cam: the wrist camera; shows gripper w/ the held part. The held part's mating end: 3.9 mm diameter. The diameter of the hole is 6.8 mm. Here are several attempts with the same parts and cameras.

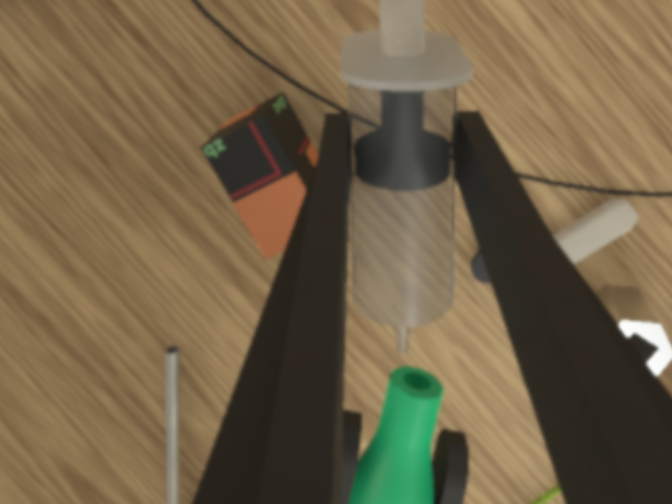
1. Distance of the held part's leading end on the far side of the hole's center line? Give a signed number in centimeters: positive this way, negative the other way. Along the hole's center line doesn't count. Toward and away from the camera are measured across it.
0.00
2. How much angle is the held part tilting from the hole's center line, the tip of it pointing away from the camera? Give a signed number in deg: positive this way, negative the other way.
11
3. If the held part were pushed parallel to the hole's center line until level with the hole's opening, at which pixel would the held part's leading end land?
[396, 374]

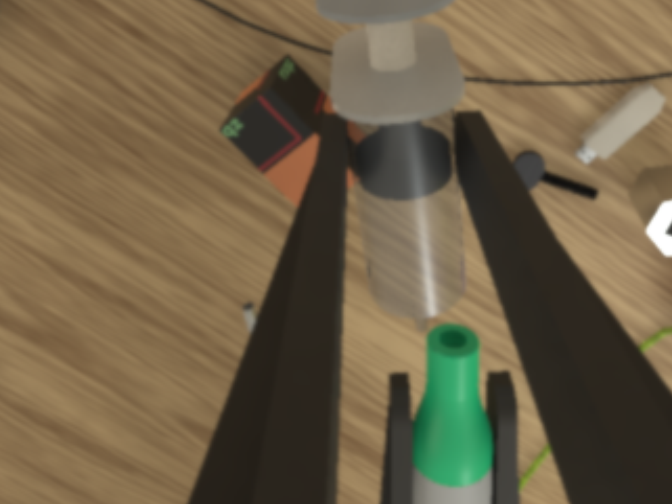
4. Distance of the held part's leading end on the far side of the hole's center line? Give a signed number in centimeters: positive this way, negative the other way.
0.20
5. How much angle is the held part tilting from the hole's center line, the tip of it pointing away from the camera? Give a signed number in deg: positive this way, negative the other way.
10
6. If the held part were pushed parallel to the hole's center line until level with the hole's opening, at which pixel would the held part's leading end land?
[422, 331]

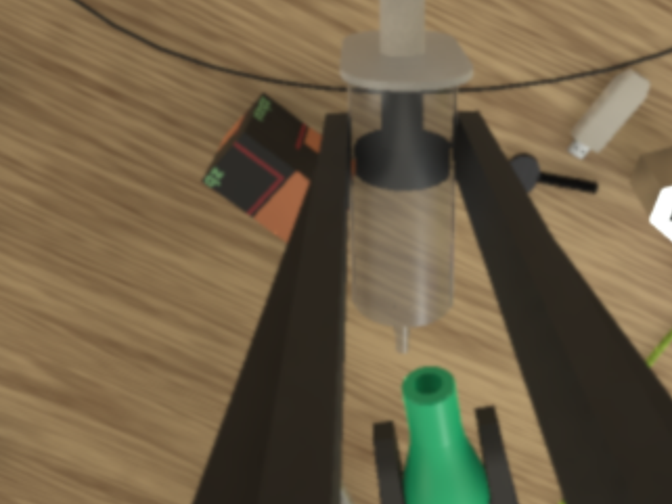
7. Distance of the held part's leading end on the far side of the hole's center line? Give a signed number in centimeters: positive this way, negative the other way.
0.12
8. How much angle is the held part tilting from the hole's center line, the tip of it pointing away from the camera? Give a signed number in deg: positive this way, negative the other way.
0
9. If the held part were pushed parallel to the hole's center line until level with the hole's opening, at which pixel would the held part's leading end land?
[408, 383]

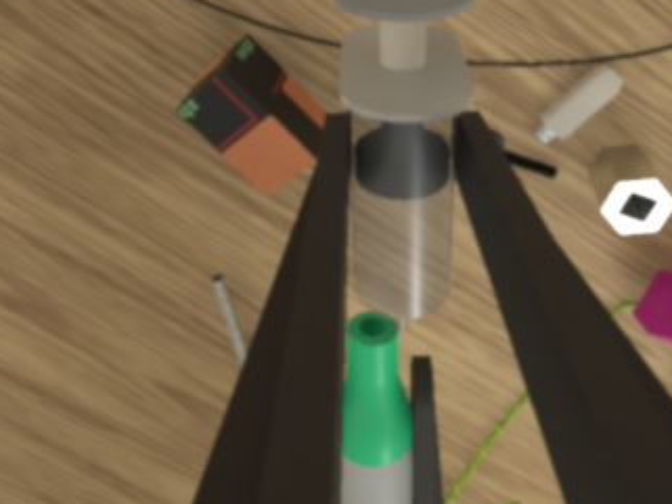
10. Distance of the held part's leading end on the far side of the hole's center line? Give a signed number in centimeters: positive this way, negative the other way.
-0.08
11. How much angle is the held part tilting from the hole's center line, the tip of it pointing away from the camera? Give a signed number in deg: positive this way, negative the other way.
6
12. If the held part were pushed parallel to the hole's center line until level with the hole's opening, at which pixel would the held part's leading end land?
[401, 329]

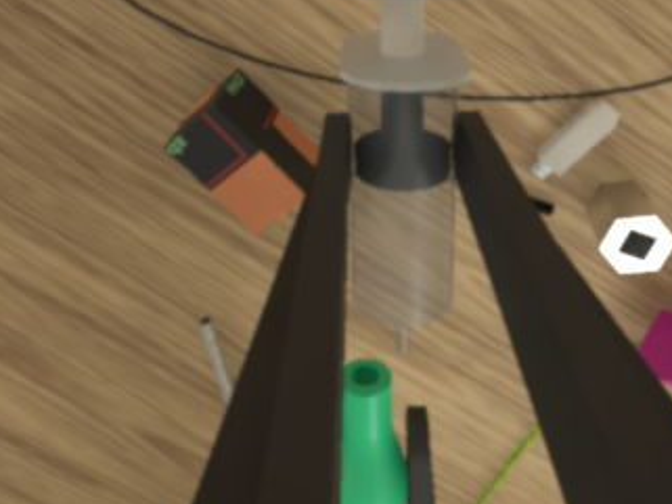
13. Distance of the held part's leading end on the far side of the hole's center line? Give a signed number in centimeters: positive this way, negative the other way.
0.08
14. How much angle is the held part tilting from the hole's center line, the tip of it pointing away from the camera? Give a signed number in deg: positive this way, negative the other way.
0
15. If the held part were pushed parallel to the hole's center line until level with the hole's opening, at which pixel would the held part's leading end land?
[402, 373]

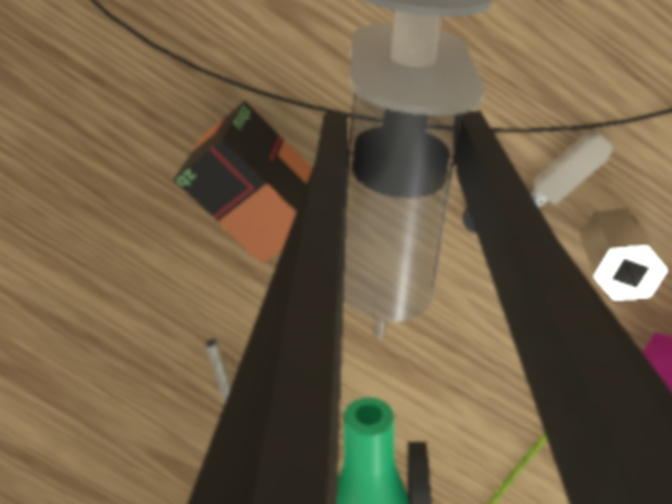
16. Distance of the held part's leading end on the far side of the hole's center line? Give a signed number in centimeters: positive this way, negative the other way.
0.00
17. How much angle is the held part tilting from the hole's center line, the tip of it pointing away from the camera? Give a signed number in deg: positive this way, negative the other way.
7
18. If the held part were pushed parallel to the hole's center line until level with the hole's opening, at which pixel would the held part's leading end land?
[379, 414]

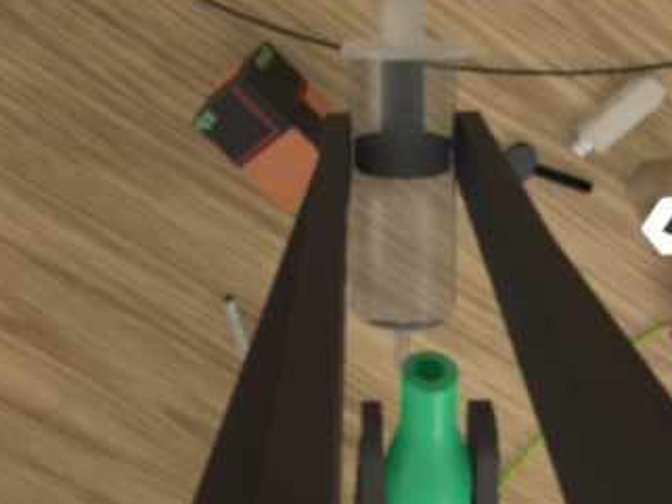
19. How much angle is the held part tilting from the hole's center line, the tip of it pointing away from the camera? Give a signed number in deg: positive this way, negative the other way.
-12
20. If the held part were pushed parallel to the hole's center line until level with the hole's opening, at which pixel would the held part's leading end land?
[402, 369]

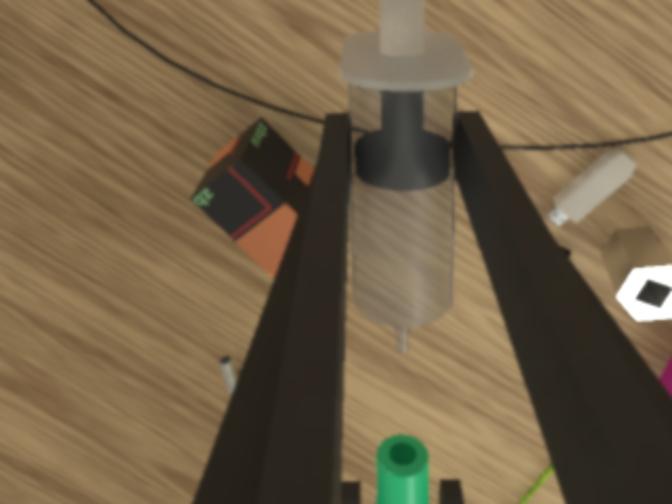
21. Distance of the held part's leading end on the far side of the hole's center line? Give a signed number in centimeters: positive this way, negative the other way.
0.00
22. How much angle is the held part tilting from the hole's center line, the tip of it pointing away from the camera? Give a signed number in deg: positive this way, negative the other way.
0
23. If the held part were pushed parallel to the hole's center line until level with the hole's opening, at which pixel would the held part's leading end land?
[402, 453]
